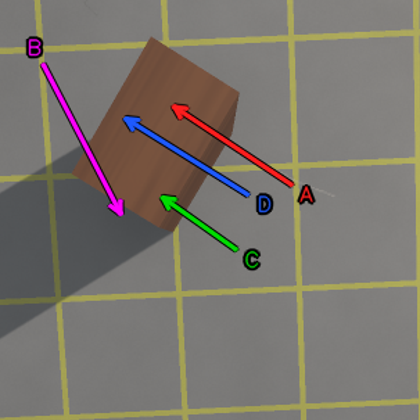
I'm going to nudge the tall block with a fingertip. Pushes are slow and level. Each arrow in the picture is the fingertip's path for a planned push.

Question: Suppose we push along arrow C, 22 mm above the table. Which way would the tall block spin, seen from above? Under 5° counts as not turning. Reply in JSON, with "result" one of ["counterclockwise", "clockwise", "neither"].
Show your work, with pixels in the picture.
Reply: The push goes from [235, 249] to [162, 197].
In the picture, it goes mostly left.
The center of mass is at [163, 150]. Projected to the push's height, it's at [167, 157].
The push's line passes below the center of mass.
Pushing left, below the center of mass, turns it clockwise.
Answer: {"result": "clockwise"}
